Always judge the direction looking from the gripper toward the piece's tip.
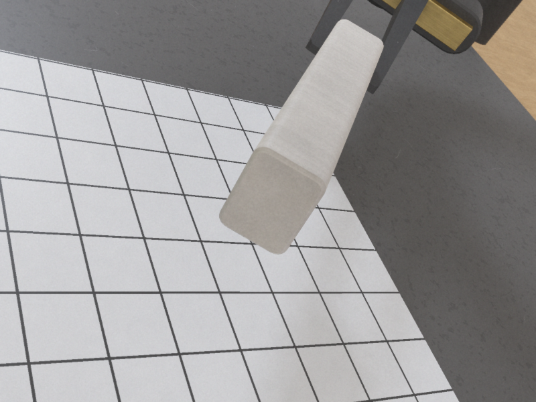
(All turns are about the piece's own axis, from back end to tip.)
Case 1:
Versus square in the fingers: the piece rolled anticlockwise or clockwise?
clockwise
